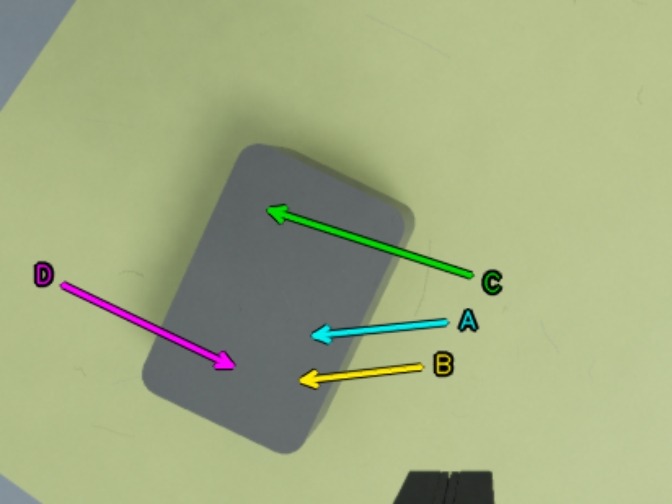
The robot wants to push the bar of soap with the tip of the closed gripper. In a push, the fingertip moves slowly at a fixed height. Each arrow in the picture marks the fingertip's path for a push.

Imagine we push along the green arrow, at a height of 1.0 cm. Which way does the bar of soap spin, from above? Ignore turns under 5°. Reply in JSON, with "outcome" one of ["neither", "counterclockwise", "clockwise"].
{"outcome": "counterclockwise"}
